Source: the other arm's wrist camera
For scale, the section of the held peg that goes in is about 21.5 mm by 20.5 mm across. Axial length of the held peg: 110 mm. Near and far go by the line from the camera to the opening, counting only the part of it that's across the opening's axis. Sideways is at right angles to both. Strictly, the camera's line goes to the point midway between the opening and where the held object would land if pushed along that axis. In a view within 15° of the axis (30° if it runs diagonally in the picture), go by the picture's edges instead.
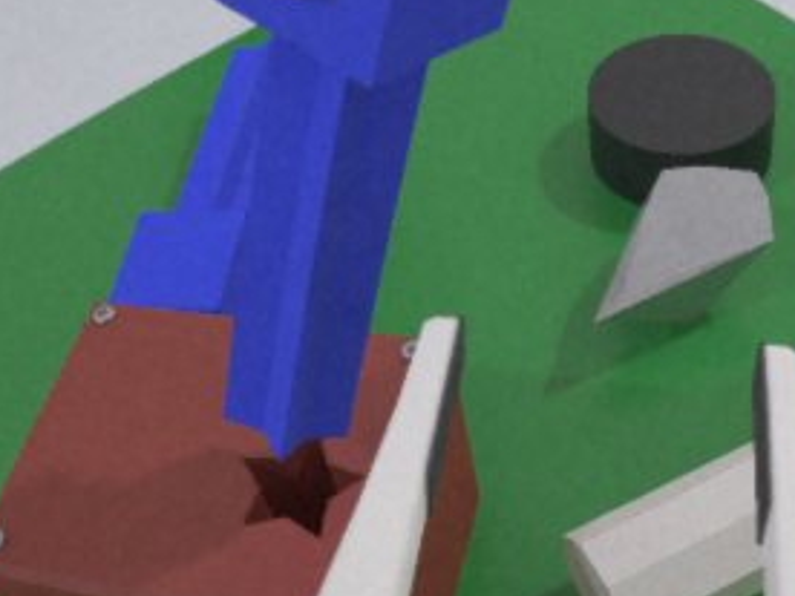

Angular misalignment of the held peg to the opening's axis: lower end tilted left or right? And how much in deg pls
21 degrees left
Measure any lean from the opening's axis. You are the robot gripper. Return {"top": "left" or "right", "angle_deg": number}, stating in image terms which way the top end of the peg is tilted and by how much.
{"top": "right", "angle_deg": 21}
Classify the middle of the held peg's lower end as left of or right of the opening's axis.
right
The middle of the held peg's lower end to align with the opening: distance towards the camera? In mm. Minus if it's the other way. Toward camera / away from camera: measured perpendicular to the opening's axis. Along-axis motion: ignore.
4.6
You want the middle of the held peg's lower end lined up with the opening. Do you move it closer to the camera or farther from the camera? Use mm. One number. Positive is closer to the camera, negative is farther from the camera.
4.6
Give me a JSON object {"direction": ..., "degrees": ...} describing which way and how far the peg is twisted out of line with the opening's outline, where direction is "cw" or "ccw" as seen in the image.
{"direction": "cw", "degrees": 23}
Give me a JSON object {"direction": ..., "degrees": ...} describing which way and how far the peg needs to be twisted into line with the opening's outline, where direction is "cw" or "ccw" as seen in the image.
{"direction": "ccw", "degrees": 23}
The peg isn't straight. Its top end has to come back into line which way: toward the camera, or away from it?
toward
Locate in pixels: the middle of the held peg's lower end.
x=286, y=414
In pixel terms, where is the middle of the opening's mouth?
x=296, y=483
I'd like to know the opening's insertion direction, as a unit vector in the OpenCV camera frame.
[0.05, 0.65, 0.75]
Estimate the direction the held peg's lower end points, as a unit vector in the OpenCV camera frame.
[-0.26, 0.76, 0.60]
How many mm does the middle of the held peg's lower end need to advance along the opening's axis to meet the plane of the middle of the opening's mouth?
13.4 mm
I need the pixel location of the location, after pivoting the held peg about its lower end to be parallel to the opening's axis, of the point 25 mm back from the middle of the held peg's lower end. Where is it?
x=252, y=320
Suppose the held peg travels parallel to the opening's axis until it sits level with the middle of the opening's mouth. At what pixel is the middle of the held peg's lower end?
x=303, y=458
